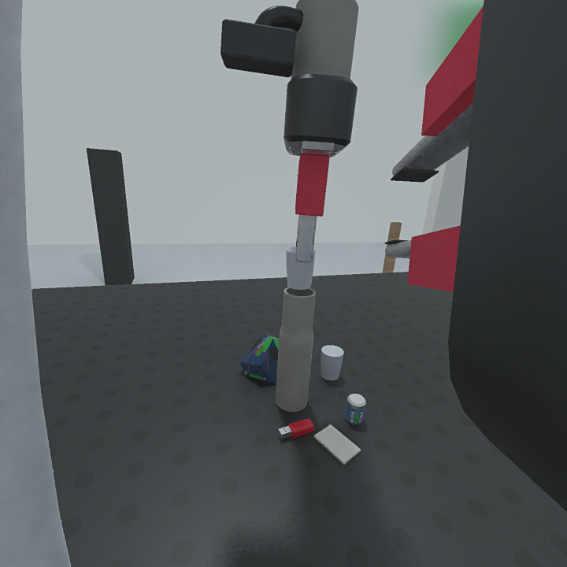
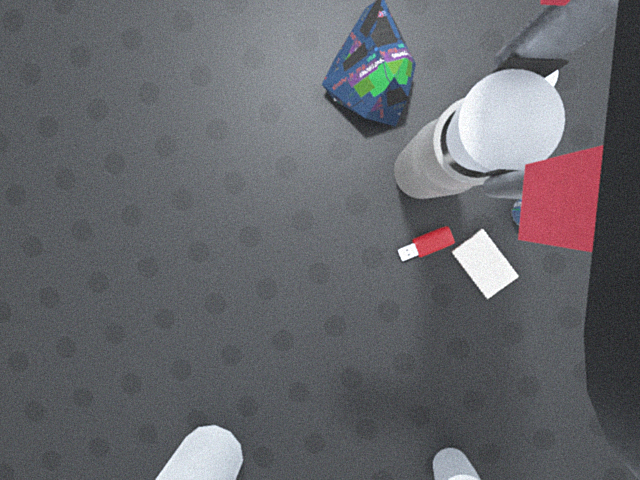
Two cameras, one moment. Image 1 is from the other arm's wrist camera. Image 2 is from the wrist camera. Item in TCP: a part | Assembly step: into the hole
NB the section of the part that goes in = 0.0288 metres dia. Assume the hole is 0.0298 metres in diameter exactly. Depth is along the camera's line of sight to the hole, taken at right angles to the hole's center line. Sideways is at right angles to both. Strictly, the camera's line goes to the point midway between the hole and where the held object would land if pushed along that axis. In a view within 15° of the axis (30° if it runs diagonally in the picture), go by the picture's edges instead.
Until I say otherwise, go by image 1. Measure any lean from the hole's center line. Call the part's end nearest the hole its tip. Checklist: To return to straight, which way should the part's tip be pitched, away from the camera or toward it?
The tip should be pitched 2° toward the camera.

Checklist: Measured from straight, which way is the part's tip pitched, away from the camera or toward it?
The tip is pitched 2° away from the camera.

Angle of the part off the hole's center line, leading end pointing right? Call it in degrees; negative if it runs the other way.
2

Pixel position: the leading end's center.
[299, 285]

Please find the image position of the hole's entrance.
[299, 291]

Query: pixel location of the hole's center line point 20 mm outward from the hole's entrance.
[301, 273]

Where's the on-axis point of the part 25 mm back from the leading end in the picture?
[300, 263]

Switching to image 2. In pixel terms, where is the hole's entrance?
[478, 140]

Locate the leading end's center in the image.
[480, 137]

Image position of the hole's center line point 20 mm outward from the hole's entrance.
[493, 131]

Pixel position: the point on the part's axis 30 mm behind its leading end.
[502, 126]

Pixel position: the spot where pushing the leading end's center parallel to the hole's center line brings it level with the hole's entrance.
[475, 139]

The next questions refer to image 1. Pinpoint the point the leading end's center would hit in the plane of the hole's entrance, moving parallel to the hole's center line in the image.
[298, 291]
